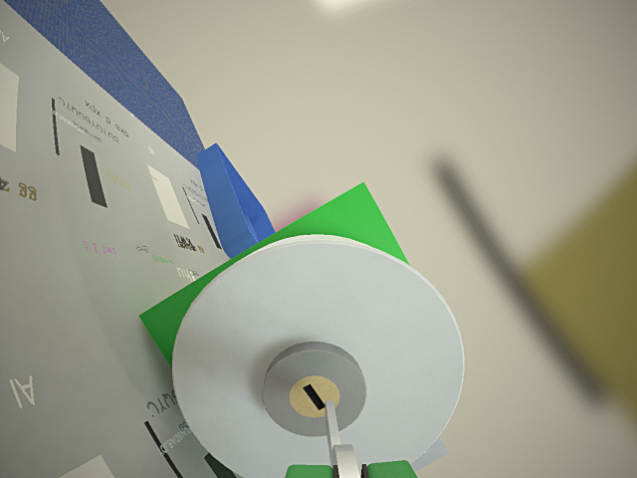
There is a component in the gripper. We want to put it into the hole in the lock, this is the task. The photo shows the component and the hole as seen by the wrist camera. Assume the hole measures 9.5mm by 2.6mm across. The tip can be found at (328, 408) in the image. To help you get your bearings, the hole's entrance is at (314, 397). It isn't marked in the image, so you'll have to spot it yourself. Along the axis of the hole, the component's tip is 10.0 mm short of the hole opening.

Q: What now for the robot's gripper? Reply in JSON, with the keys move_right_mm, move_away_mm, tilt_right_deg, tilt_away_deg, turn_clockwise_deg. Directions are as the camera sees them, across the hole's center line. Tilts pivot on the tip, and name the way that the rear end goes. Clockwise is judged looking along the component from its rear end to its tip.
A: {"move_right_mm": -3.6, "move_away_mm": 2.2, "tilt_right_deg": -1, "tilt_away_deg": -1, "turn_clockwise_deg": -30}
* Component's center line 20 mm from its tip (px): (335, 457)
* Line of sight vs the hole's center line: 31 degrees
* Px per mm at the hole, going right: 3.4
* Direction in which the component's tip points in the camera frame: [-0.05, -0.07, 1.00]
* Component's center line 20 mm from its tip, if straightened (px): (334, 457)
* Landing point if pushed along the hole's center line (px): (326, 390)
